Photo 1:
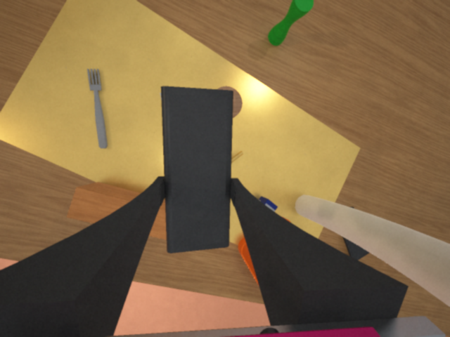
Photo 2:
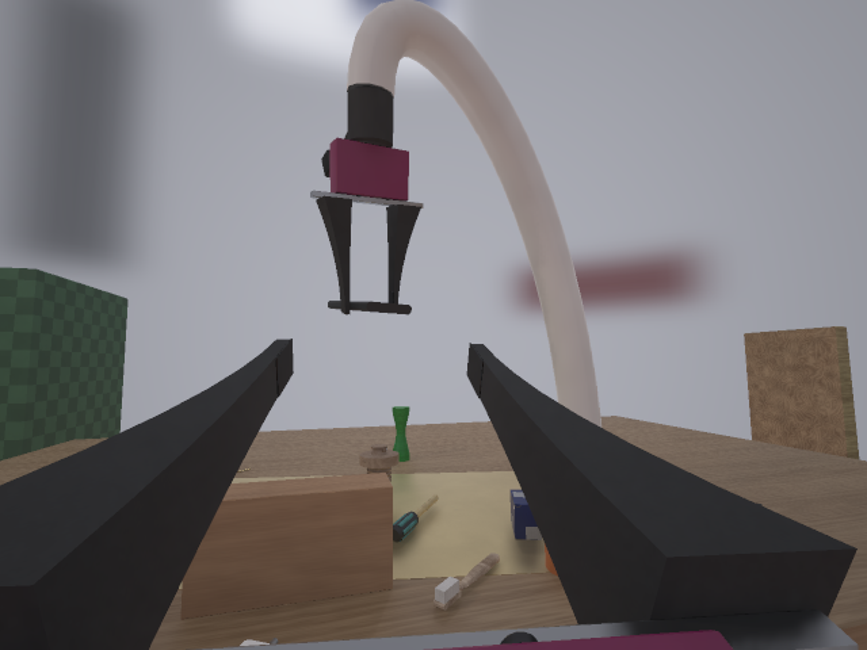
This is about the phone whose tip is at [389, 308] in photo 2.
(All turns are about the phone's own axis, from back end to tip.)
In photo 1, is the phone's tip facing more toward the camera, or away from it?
Away
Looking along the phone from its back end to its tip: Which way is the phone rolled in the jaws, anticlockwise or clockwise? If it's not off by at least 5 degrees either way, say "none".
Anticlockwise
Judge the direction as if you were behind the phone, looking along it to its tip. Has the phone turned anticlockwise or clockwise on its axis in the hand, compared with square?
Anticlockwise
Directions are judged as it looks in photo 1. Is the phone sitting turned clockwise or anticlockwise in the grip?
Anticlockwise
